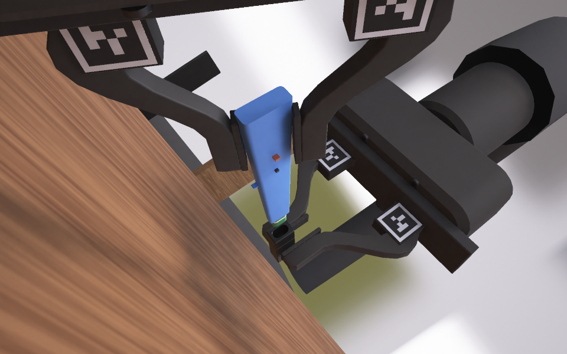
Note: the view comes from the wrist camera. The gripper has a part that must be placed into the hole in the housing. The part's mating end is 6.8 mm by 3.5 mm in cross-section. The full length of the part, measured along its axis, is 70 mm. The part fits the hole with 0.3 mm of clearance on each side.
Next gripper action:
It's lined up and straight, so guide it straight in.
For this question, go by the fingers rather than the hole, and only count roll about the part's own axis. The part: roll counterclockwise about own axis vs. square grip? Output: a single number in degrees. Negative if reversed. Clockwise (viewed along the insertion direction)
28
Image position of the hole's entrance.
(280, 231)
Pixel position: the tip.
(278, 221)
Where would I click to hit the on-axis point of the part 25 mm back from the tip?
(274, 190)
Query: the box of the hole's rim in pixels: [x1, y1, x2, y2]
[272, 224, 288, 237]
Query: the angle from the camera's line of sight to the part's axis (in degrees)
26
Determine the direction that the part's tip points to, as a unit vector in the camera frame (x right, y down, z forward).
[0.05, 0.52, 0.85]
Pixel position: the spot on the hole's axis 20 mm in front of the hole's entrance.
(277, 210)
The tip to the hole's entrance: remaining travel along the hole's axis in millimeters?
10 mm
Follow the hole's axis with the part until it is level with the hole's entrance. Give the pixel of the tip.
(280, 231)
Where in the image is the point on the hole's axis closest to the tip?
(278, 221)
